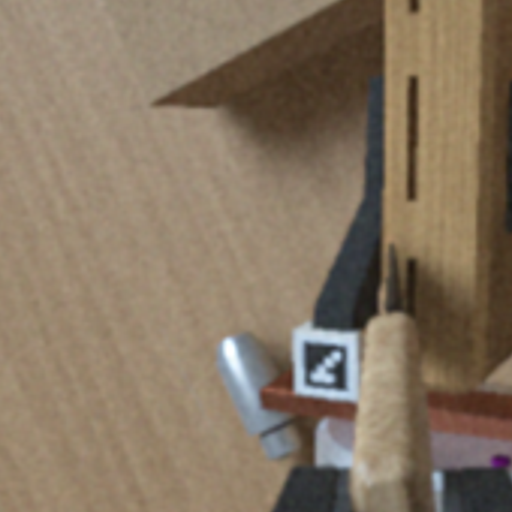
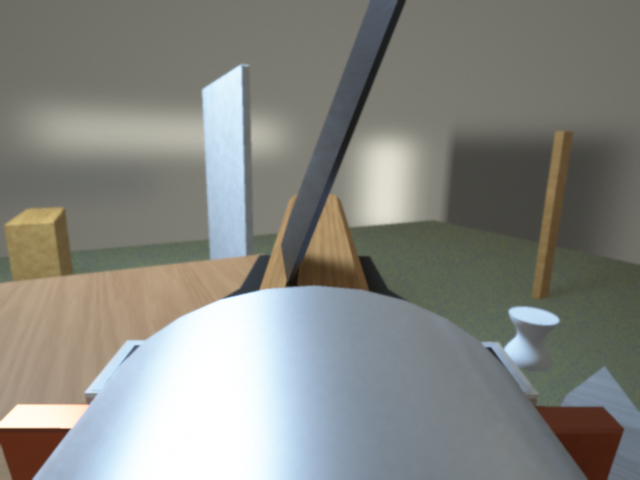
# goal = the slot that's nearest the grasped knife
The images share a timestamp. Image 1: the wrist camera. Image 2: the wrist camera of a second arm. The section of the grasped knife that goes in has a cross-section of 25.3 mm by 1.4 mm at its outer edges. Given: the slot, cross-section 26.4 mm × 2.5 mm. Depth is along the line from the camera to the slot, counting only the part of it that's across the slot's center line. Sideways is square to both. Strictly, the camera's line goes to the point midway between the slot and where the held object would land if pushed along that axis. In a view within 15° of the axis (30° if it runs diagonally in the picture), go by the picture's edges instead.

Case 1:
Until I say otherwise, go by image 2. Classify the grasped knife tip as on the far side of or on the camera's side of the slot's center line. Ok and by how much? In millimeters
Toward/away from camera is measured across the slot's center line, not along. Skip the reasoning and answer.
far side, 5.0 mm
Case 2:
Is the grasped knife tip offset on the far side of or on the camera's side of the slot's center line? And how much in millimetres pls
far side, 5.0 mm
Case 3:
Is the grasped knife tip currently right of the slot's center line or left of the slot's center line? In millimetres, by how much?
left, 1.9 mm
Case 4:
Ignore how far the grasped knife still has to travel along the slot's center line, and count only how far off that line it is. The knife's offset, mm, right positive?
-1.9 mm
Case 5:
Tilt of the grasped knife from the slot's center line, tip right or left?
left
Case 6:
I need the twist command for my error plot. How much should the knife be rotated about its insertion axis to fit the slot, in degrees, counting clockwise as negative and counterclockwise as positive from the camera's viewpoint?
-9°
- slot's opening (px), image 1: (410, 315)
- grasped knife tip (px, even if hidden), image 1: (400, 294)
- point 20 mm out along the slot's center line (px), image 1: (377, 336)
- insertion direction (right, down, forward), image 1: [0.36, -0.30, 0.88]
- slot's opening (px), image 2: (293, 274)
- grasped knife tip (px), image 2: (284, 262)
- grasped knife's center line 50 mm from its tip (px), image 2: (366, 49)
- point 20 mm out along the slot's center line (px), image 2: (292, 186)
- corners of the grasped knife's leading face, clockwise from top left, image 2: (280, 245), (283, 246), (290, 284), (286, 283)
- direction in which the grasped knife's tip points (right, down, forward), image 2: [-0.36, 0.89, 0.27]
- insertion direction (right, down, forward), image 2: [-0.01, 0.96, 0.29]
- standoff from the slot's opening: 0.9 mm
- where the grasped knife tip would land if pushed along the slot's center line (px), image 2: (285, 266)
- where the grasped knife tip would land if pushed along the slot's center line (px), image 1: (401, 293)
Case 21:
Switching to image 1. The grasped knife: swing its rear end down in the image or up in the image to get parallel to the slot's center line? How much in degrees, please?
up, 11°
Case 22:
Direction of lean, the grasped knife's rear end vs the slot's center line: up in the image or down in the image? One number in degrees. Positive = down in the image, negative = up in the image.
11
